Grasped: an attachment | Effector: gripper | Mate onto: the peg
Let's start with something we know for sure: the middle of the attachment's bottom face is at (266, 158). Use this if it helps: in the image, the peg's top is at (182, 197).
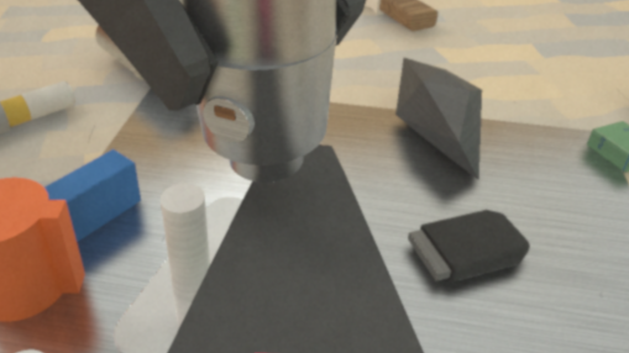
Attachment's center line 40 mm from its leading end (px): (258, 5)
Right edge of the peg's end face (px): (204, 195)
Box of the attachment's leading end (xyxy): [229, 136, 303, 183]
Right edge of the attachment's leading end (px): (302, 154)
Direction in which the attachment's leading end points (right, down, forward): [0.02, 0.81, 0.58]
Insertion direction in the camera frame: [-0.02, 0.83, 0.56]
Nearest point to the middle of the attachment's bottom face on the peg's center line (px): (173, 112)
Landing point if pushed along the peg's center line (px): (266, 247)
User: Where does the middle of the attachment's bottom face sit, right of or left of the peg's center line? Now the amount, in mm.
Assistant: Right, 23 mm
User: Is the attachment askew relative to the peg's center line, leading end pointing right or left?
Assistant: Right
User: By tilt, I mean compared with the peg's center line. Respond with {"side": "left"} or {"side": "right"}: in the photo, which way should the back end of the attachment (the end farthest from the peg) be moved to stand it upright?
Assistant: {"side": "right"}
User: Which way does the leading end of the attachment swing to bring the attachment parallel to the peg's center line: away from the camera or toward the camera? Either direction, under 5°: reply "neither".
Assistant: neither
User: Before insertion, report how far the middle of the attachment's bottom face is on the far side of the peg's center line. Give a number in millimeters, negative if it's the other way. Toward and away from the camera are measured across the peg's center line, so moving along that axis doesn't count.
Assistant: -23
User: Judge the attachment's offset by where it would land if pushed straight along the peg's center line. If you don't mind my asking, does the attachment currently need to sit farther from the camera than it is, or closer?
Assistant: farther
